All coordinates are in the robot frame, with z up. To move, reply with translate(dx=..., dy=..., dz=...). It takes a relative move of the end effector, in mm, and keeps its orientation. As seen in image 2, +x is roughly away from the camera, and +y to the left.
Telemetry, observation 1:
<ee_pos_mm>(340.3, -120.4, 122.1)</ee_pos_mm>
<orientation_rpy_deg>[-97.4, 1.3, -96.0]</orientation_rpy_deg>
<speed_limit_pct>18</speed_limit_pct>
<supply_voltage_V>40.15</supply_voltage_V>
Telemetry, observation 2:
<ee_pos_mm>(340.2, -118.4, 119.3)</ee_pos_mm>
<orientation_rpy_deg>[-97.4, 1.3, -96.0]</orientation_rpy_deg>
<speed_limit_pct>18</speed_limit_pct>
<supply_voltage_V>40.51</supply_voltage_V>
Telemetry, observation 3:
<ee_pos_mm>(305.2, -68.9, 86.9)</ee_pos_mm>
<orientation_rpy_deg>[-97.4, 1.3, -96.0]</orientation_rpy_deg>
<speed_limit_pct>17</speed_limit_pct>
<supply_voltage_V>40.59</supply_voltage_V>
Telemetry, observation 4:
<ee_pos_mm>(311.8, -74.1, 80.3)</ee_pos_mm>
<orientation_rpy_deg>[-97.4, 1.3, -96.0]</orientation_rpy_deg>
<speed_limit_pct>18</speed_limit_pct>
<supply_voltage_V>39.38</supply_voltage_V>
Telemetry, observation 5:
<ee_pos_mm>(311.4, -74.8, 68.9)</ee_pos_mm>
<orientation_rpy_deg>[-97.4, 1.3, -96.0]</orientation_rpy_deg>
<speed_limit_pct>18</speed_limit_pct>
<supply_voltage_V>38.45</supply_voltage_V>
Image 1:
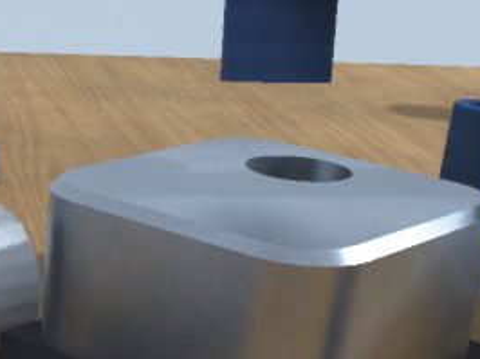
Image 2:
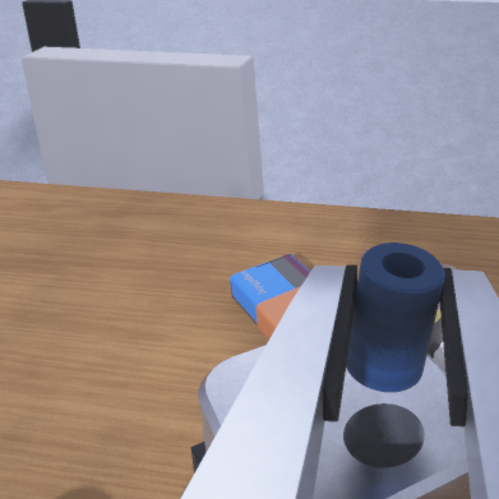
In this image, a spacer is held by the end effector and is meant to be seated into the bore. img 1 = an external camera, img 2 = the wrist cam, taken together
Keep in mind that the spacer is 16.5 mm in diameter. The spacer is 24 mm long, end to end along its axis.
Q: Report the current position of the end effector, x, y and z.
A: (311.4, -74.8, 68.9)

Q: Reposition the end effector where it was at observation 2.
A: translate(dx=28.8, dy=-43.6, dz=50.4)

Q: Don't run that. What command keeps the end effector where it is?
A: translate(dx=0.0, dy=0.0, dz=0.0)
